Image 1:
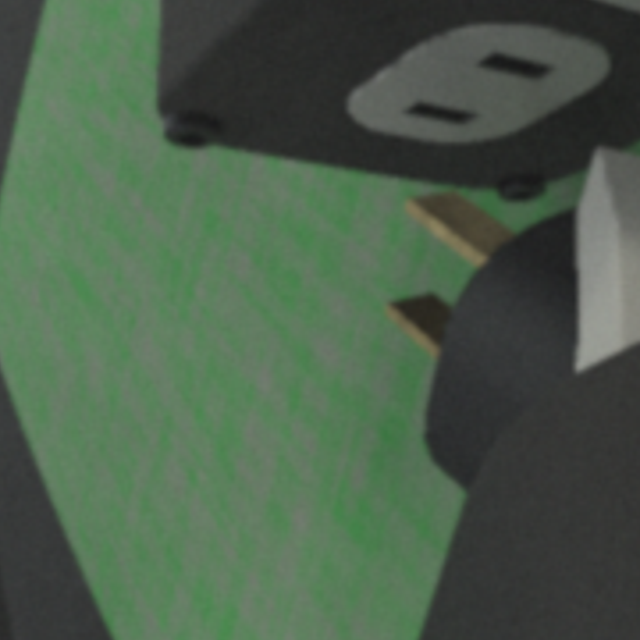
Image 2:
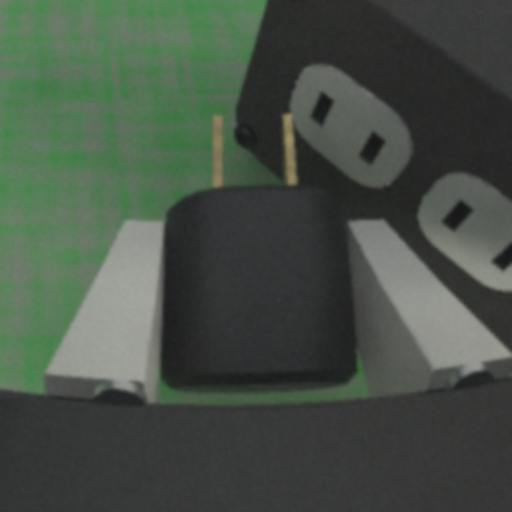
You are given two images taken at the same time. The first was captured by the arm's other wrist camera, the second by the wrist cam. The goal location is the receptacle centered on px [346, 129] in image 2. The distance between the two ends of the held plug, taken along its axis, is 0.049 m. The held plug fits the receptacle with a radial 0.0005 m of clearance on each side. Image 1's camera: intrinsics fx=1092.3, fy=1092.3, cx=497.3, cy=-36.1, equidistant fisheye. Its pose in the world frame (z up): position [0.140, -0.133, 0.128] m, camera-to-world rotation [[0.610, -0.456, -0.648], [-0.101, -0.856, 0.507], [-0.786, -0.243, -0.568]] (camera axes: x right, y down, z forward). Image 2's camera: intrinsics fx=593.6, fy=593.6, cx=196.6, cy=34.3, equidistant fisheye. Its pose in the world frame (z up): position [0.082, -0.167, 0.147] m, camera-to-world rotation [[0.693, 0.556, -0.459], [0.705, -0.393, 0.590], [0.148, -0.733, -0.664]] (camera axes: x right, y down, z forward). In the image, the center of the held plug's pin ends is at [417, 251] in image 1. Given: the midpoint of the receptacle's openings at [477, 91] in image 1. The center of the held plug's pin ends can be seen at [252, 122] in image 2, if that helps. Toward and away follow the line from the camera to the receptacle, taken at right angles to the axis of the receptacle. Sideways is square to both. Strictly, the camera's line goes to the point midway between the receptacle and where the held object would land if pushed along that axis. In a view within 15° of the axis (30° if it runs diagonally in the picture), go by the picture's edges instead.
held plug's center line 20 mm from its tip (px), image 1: [543, 350]
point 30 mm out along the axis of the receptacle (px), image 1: [508, 384]
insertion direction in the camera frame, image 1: [-0.10, -0.86, 0.51]
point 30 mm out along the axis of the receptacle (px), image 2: [244, 218]
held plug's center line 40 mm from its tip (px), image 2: [258, 337]
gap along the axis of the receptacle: 13.2 mm
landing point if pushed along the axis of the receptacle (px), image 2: [294, 90]
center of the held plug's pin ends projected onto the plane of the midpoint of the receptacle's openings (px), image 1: [408, 136]
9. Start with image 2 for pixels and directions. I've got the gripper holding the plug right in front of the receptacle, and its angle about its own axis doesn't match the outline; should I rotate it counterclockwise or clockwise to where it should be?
Rotate it 7° clockwise.
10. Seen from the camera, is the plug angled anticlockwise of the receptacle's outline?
Yes
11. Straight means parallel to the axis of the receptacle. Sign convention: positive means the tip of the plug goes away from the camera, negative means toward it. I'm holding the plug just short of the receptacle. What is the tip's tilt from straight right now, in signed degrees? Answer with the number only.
5
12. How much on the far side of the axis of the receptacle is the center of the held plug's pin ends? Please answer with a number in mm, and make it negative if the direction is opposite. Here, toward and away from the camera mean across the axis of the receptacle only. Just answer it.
4.6
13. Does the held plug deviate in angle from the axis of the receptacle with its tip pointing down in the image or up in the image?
up
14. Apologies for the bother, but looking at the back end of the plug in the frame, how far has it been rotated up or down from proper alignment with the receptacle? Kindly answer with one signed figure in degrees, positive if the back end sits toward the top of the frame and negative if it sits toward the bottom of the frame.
-47°
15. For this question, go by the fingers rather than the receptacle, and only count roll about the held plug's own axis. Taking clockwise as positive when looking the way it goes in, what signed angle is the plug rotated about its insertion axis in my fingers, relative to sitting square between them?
-4°
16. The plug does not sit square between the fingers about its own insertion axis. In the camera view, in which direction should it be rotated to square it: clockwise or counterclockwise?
Clockwise
